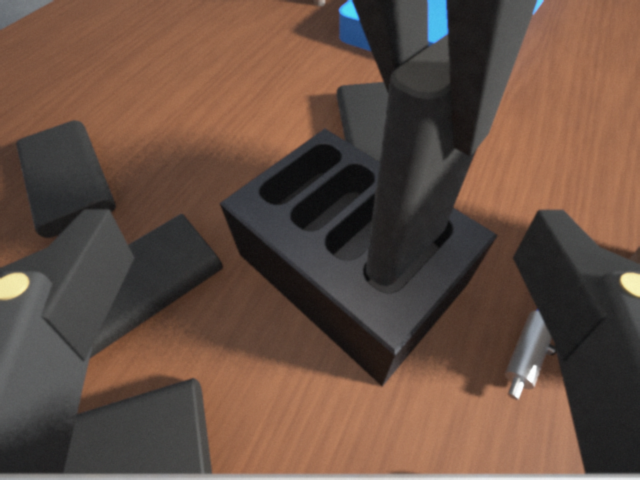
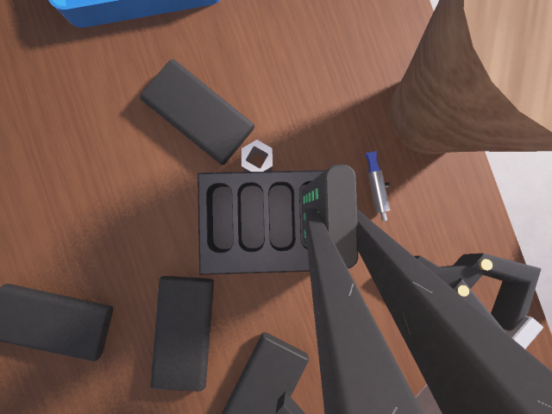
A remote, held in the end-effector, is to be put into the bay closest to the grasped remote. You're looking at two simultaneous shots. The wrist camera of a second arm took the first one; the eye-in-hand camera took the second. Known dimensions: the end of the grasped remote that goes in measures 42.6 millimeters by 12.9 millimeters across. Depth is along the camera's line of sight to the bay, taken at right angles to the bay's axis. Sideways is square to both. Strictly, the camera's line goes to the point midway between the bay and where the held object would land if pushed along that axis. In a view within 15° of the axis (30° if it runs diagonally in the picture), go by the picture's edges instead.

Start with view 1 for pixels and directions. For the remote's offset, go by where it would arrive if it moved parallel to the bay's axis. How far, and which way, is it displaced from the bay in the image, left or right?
1.3 mm left
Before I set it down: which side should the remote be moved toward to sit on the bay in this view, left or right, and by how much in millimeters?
Right, 1.3 millimeters
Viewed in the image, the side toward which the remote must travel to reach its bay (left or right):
Right
